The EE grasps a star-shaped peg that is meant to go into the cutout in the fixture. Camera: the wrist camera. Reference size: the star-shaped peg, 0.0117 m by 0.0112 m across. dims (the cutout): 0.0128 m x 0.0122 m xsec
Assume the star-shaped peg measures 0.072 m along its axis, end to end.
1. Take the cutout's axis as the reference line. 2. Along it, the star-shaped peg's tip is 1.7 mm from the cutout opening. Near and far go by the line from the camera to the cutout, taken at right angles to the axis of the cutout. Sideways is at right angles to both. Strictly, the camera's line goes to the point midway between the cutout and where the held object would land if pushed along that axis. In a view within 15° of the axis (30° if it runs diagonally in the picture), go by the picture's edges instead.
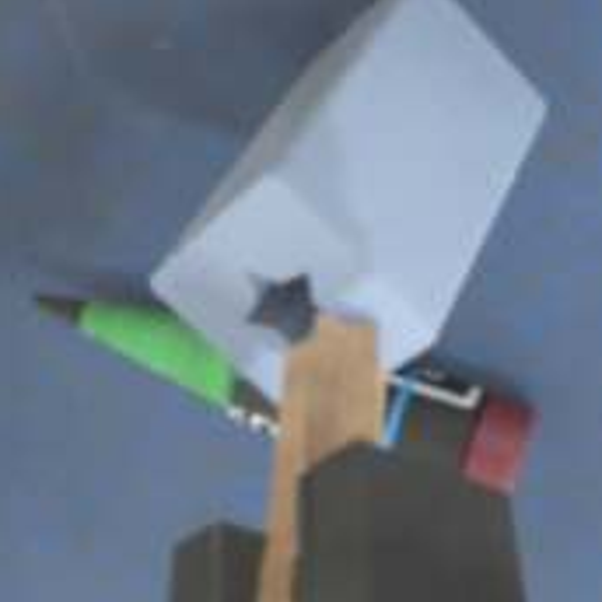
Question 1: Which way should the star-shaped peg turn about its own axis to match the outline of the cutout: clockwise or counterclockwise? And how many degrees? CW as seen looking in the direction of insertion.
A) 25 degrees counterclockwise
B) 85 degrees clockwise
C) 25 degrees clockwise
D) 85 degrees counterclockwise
A
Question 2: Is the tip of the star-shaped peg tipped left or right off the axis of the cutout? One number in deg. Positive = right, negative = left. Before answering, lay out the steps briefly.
Tip at (339, 346)
10 mm back along its center line: (334, 409)
If it were straight, that would be at (307, 403)
The difference has a component of 26.4 px right
At about 9.15 px/mm, that's 26.4 / 9.15 = 2.9 mm
Its back end leans asin(2.9 / 10) = 17° that way, so its tip points left
Final answer: -17
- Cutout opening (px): (287, 309)
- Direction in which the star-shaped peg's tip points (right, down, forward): [0.07, -0.76, 0.65]
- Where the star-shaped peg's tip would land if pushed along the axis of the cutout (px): (344, 337)
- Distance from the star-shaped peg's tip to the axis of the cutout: 7.3 mm
